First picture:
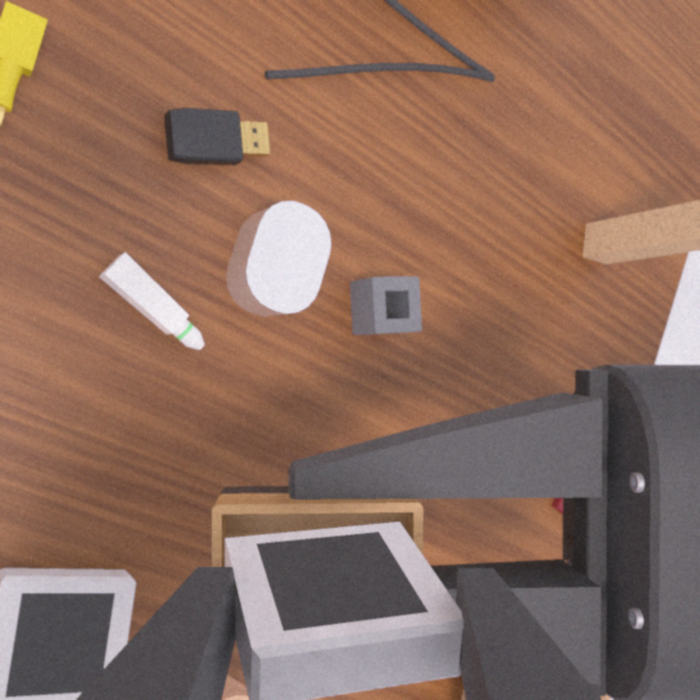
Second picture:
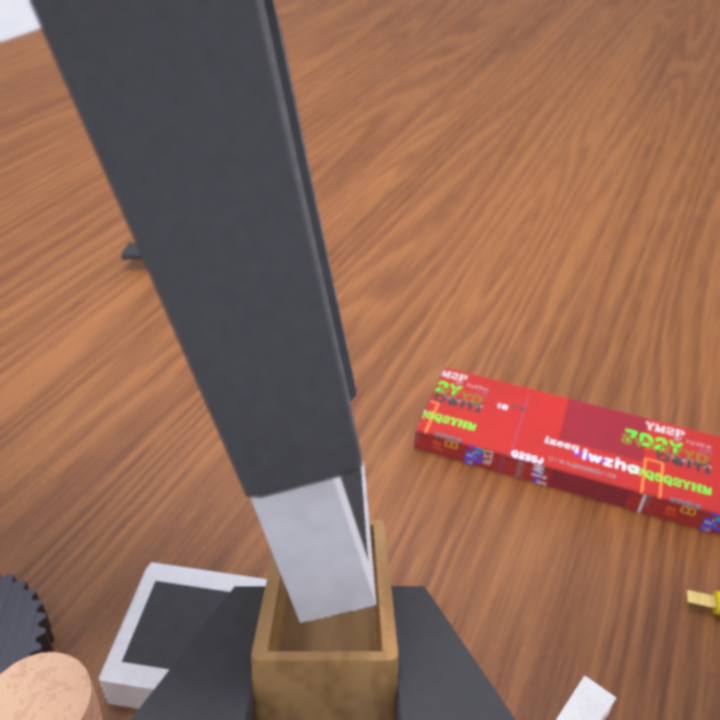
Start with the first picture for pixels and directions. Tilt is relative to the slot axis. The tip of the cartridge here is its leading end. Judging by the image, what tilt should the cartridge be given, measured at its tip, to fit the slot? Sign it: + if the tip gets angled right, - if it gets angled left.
10.6°
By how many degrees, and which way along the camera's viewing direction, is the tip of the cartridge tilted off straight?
16.8° toward the camera
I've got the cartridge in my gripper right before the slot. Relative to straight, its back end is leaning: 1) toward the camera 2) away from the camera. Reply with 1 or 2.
2
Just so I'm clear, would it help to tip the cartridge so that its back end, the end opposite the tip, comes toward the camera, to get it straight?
Yes
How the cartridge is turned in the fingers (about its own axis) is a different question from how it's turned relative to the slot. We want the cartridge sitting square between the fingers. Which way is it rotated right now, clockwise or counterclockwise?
Right now it's rotated clockwise, by 3.4°.
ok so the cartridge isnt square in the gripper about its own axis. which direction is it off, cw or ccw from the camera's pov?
cw
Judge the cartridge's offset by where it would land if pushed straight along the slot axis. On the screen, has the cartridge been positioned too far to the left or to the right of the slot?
It has been positioned too far to the left.
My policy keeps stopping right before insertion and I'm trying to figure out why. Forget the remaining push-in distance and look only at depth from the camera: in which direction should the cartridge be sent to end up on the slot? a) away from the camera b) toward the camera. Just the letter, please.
a
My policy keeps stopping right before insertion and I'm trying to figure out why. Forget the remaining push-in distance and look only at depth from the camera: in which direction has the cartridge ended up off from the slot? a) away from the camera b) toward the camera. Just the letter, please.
b
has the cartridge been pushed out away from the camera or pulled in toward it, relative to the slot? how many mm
pulled in toward the camera, 2 mm
